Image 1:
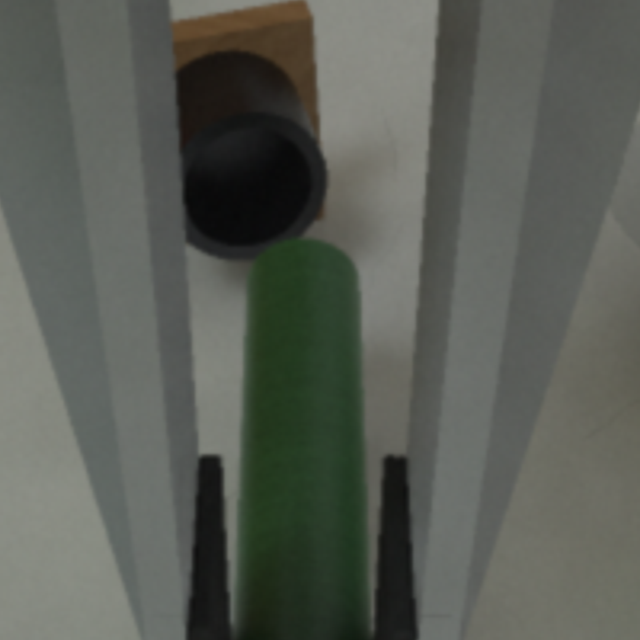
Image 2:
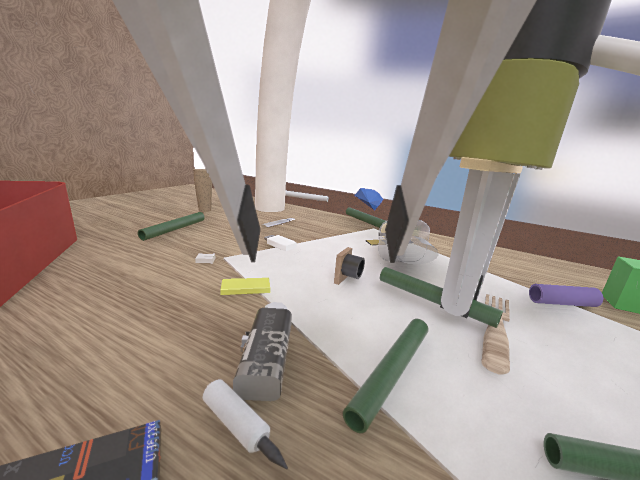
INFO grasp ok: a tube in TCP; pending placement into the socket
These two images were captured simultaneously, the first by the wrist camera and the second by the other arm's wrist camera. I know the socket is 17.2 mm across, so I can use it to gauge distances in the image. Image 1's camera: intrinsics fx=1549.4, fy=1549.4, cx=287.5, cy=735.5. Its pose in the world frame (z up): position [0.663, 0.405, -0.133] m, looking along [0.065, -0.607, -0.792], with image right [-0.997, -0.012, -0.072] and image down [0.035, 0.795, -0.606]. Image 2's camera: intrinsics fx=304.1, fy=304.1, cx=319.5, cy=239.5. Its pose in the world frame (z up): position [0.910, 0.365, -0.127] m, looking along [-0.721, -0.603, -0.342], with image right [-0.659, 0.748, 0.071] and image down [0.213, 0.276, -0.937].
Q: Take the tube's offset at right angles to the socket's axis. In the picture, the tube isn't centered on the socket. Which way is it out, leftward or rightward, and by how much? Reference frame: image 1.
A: Rightward, 2.6 mm
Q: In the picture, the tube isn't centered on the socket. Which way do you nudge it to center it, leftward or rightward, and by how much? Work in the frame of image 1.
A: Leftward, 2.6 mm
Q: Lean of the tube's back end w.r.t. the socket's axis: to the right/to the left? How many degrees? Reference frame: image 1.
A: Left, 12 degrees
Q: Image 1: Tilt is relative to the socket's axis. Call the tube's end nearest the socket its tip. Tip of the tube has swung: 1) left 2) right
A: 2
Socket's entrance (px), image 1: (247, 189)
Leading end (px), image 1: (303, 287)
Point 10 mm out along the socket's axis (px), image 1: (262, 233)
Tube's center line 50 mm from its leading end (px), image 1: (302, 588)
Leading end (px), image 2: (383, 273)
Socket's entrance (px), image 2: (360, 268)
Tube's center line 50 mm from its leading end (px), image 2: (435, 294)
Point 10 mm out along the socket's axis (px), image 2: (370, 271)
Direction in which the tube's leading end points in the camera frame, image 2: [-0.75, -0.28, 0.60]
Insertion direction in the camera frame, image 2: [-0.87, -0.22, 0.43]
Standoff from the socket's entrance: 22.0 mm
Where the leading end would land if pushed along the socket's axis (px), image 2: (361, 267)
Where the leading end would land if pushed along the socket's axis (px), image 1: (267, 187)
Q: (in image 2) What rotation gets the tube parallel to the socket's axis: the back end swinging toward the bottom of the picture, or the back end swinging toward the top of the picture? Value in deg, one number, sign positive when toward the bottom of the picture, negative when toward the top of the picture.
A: -5
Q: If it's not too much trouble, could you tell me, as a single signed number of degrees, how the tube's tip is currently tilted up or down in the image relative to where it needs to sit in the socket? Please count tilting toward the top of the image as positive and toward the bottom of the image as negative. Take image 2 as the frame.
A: +5°
